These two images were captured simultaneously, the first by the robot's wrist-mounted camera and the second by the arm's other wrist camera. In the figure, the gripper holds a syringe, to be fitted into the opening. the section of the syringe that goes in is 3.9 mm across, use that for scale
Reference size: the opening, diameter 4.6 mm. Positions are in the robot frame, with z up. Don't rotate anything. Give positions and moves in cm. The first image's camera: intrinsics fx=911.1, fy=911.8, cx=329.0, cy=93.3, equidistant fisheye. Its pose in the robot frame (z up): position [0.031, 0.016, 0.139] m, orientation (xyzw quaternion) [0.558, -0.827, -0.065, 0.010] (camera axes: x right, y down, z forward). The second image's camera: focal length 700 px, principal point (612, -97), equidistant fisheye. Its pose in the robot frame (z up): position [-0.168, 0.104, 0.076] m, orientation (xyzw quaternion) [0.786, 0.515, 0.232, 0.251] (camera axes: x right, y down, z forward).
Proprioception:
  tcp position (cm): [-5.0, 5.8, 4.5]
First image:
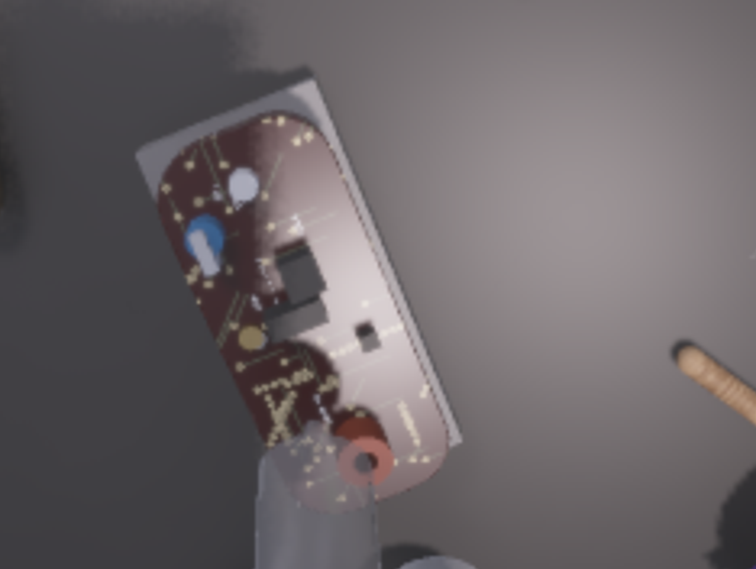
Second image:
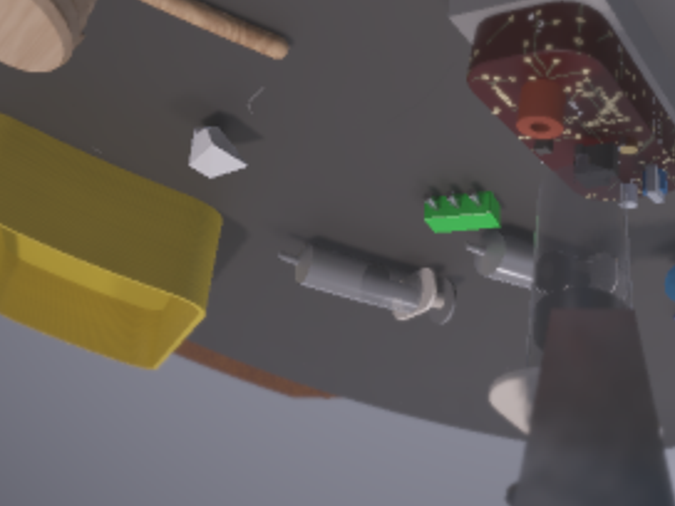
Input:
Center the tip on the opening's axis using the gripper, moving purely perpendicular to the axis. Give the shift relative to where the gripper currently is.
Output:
[-1.2, -0.5, -0.1]

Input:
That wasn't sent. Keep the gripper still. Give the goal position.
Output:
[-5.0, 5.8, 4.5]
